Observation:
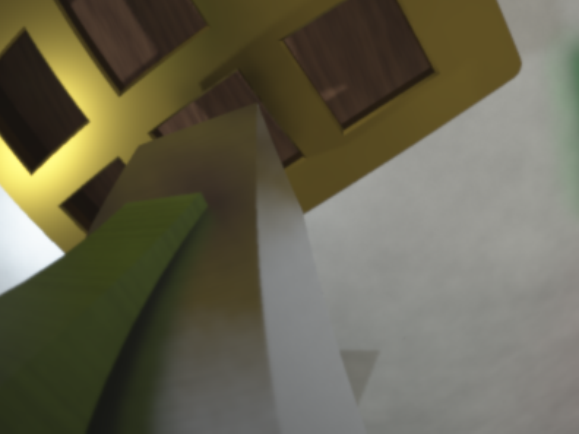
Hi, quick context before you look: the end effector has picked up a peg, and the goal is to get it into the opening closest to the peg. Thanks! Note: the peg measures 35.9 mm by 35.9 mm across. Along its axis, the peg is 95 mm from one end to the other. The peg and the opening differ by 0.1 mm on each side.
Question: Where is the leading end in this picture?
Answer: (221, 182)
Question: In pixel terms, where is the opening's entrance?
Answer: (226, 147)
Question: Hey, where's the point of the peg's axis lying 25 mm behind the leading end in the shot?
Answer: (215, 233)
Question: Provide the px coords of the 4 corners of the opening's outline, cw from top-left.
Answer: (151, 134), (237, 71), (303, 158), (220, 211)
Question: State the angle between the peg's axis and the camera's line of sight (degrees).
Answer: 28
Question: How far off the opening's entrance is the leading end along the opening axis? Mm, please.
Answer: 21 mm
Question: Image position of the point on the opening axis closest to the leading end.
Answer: (221, 182)
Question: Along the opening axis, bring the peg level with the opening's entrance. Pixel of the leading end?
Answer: (227, 147)
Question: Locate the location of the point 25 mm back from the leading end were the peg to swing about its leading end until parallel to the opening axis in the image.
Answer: (215, 240)
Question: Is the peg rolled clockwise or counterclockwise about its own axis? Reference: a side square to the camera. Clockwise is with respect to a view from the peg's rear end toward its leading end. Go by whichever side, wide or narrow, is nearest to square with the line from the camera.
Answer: counterclockwise
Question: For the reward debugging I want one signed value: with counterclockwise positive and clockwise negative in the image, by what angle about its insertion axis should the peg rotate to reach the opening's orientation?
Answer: 15°
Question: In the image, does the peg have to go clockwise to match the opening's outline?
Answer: No.
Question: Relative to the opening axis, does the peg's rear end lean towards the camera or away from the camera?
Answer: towards
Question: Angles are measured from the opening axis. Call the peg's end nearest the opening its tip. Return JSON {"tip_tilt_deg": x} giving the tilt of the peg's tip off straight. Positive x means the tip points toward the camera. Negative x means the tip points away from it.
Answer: {"tip_tilt_deg": -5}
